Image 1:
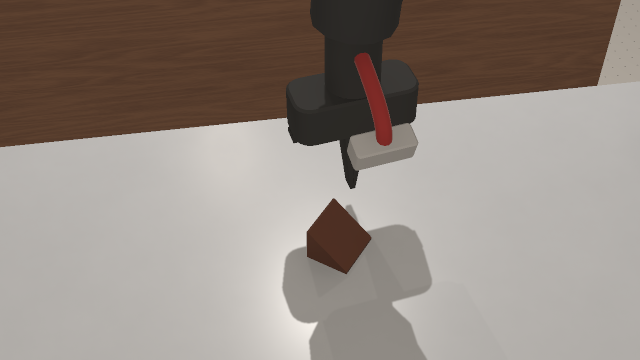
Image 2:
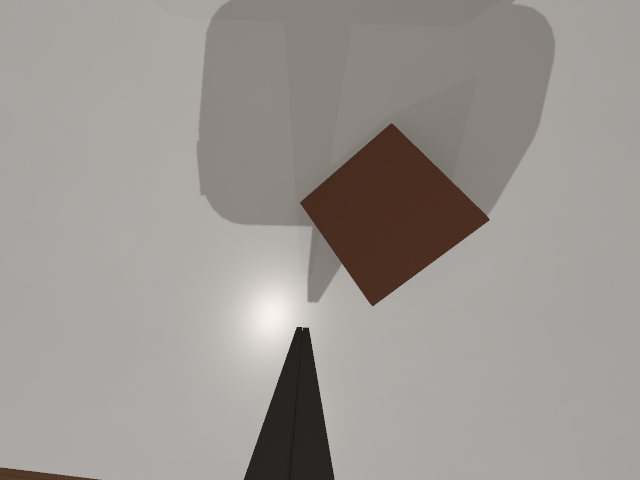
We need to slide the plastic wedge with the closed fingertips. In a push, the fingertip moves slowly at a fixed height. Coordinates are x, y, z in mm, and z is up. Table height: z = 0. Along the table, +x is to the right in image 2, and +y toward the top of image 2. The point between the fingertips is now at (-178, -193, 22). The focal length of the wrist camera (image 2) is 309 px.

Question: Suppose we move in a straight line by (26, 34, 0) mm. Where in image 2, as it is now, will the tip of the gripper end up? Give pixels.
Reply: (363, 271)

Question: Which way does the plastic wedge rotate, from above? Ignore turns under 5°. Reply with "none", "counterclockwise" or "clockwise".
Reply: none

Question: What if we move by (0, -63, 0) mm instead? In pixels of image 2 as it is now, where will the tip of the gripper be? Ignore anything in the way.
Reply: (304, 446)

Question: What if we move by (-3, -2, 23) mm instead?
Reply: (293, 382)

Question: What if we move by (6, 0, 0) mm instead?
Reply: (316, 340)
